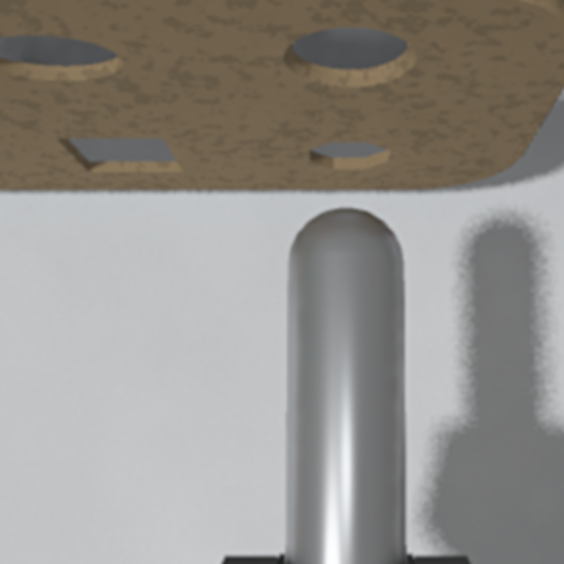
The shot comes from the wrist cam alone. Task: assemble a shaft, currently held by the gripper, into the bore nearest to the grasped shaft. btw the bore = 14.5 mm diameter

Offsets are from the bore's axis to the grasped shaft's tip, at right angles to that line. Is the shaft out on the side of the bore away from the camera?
Yes

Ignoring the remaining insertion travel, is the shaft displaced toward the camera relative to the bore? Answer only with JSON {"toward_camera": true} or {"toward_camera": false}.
{"toward_camera": false}
